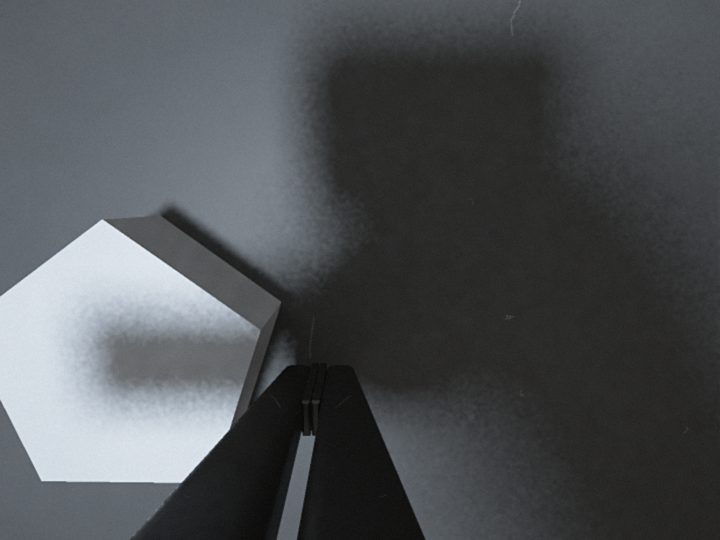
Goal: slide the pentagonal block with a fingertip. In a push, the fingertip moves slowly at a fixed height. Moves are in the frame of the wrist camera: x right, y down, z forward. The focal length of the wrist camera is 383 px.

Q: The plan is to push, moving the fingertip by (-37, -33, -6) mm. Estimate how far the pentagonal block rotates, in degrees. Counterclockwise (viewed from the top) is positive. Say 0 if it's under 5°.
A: 49

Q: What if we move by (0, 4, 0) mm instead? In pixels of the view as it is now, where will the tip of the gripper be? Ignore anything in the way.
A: (319, 392)

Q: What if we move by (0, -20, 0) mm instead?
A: (319, 304)
